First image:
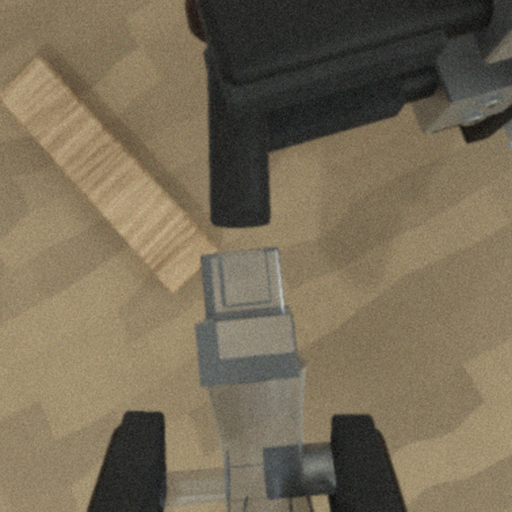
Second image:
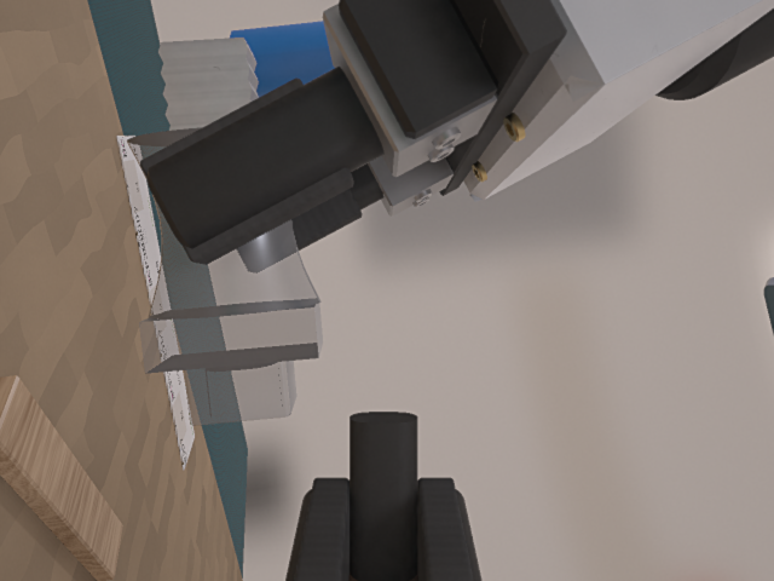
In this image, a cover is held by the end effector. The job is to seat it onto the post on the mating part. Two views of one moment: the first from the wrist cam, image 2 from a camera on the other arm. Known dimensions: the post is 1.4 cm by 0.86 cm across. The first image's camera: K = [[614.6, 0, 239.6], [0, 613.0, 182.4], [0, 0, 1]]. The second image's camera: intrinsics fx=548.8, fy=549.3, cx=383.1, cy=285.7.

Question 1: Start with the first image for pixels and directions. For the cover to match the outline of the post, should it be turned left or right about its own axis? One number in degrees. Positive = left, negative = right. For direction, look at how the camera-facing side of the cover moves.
-3
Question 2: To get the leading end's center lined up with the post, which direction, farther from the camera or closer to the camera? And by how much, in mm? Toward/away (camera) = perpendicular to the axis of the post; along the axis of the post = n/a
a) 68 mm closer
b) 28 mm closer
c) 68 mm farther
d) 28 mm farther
b
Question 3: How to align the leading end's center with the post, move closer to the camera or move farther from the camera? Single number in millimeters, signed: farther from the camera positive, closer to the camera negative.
-28
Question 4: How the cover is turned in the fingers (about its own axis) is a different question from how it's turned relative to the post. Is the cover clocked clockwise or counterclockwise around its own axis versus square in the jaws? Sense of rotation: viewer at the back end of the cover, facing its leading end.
Counterclockwise
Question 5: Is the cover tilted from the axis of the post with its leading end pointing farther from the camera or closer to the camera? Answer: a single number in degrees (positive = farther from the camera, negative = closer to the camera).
-4
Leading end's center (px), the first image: [242, 252]
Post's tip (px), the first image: [240, 220]
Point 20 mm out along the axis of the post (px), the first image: [244, 364]
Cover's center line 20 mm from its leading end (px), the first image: [253, 361]
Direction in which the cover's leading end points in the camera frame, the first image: [-0.10, -0.98, 0.15]
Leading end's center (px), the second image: [246, 410]
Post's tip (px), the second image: [383, 417]
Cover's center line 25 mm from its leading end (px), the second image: [234, 289]
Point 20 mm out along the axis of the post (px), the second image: [383, 319]
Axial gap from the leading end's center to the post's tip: 1 mm
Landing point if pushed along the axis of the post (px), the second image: [246, 417]
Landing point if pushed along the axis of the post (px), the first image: [242, 245]
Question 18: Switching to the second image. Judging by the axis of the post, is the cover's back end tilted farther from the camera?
No
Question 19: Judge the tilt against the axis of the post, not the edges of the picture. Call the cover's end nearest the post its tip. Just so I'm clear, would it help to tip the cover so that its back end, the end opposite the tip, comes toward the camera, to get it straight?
No
